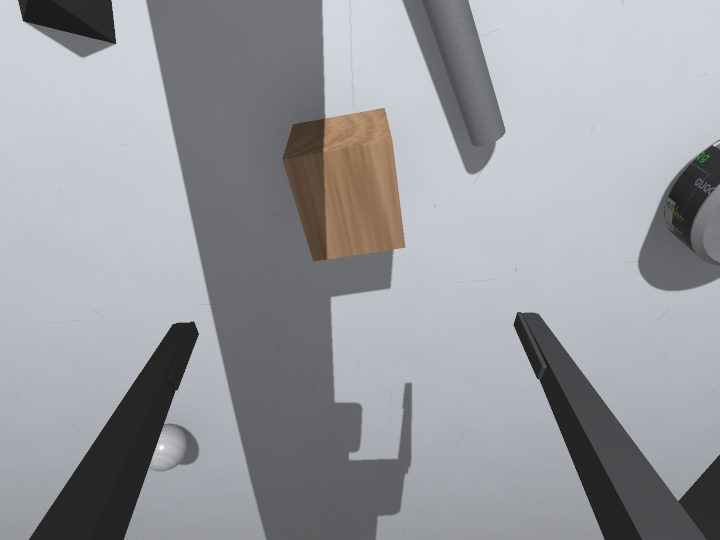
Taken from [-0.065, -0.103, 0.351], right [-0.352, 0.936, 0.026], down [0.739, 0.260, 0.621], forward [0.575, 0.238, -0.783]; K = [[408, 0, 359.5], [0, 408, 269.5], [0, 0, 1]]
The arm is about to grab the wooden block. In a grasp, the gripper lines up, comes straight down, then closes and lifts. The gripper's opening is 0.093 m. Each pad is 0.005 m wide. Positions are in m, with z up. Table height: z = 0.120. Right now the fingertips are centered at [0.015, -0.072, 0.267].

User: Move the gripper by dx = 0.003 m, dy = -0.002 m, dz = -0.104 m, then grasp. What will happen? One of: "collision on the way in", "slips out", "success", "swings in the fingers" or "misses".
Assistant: success

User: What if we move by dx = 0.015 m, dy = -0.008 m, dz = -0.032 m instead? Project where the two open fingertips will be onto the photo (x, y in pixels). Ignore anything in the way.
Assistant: [194, 285] and [445, 278]

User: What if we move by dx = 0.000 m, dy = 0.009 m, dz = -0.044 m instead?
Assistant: [254, 247] and [497, 241]
